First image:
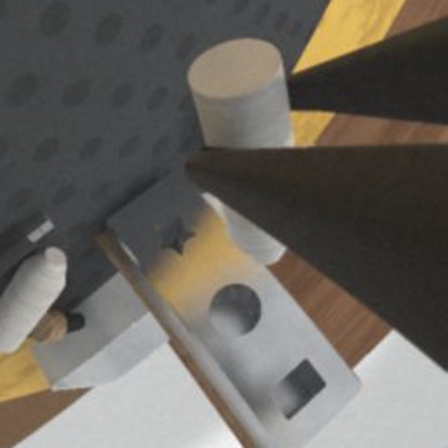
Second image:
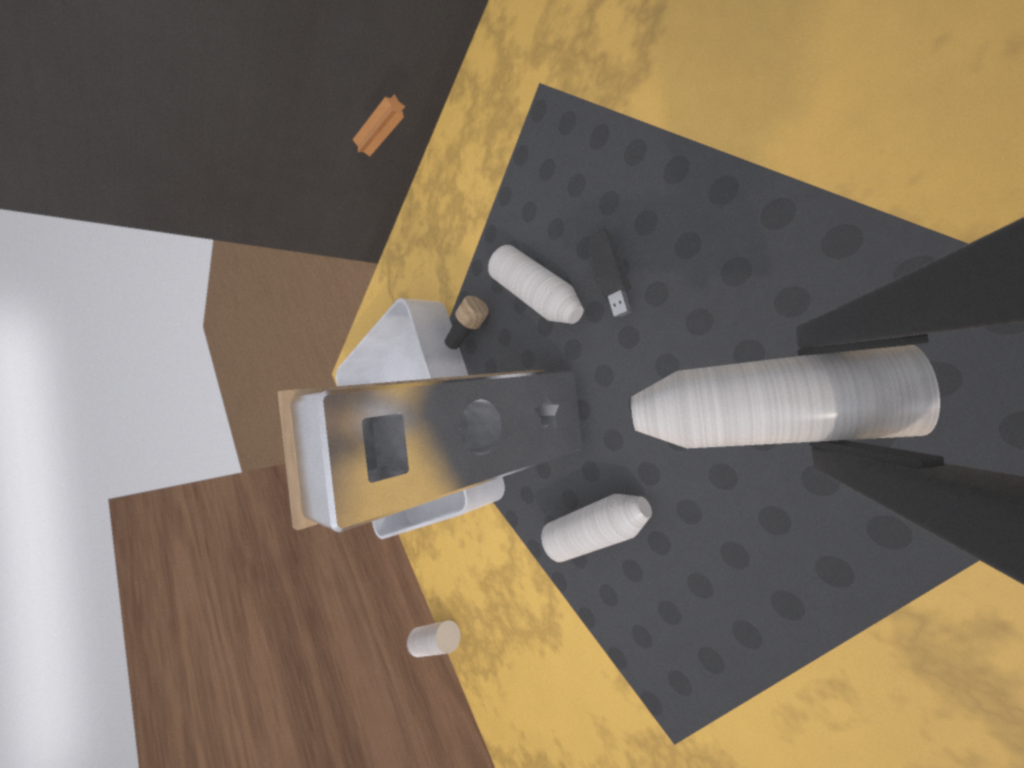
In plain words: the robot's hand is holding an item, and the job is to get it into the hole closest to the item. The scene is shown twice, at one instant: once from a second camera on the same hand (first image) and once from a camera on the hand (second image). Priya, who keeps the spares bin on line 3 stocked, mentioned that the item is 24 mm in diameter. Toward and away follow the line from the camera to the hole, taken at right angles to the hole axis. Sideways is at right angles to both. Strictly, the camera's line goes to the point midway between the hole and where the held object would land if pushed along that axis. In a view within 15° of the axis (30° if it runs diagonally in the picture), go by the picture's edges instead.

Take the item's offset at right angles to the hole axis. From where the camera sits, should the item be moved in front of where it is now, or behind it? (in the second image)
behind
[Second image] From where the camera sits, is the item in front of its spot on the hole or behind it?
in front
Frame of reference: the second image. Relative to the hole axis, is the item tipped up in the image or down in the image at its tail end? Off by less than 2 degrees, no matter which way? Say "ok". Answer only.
up
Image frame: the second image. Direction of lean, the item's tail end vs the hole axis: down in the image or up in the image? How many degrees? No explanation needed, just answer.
up, 4 degrees
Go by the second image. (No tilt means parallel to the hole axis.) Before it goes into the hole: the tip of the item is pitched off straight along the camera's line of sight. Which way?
Toward the lens
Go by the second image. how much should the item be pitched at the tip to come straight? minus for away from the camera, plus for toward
-22°
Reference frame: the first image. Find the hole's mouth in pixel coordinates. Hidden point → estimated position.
[235, 309]
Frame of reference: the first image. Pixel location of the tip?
[266, 251]
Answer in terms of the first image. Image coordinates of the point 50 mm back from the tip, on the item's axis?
[248, 130]
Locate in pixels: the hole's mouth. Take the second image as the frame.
[481, 427]
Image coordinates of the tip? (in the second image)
[634, 413]
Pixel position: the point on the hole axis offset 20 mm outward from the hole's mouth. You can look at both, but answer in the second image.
[512, 426]
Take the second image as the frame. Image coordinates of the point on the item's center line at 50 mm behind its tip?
[819, 397]
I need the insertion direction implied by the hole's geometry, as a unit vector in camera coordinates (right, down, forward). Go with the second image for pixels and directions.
[-0.71, 0.08, 0.70]
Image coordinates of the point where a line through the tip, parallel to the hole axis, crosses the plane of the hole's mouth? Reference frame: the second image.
[478, 418]
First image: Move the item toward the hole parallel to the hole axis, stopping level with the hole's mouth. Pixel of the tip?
[230, 318]
